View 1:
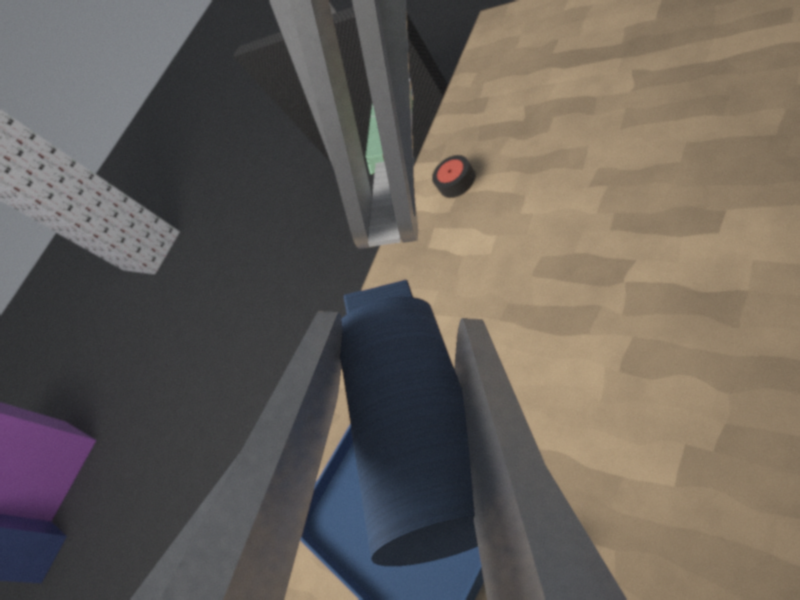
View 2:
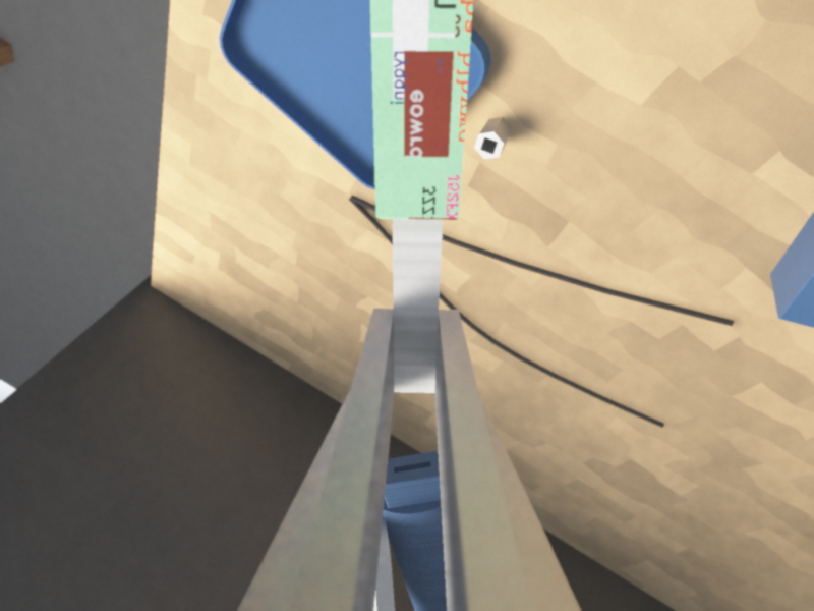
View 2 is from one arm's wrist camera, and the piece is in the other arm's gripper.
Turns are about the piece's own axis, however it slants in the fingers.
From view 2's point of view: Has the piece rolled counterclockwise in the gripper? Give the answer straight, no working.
No
